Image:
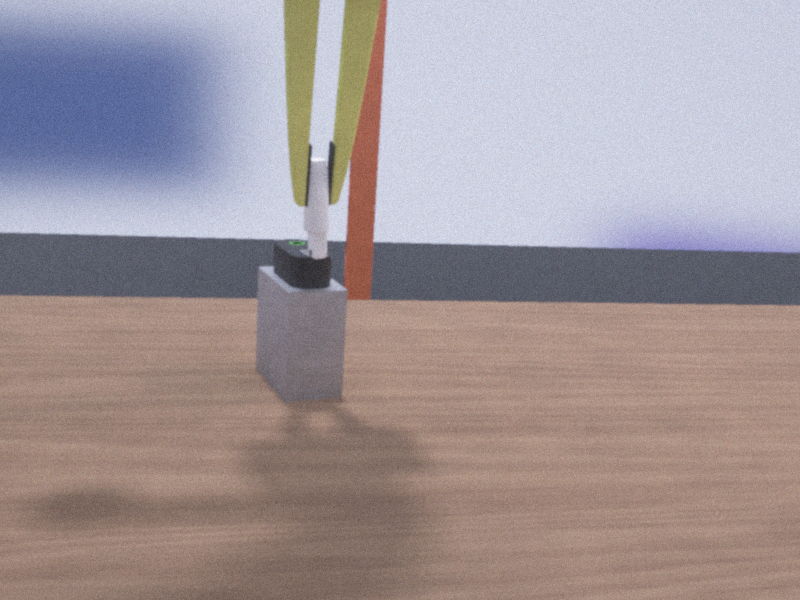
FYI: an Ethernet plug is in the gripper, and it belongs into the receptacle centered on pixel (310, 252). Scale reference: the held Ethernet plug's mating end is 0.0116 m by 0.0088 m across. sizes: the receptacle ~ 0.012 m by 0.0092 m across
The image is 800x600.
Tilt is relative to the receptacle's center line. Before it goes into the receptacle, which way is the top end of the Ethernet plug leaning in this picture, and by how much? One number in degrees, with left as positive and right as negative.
3°

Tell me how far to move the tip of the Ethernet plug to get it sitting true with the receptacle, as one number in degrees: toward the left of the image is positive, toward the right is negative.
3°

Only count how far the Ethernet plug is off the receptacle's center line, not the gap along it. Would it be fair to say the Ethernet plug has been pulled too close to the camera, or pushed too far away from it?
pulled

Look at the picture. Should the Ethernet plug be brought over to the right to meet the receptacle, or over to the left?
left
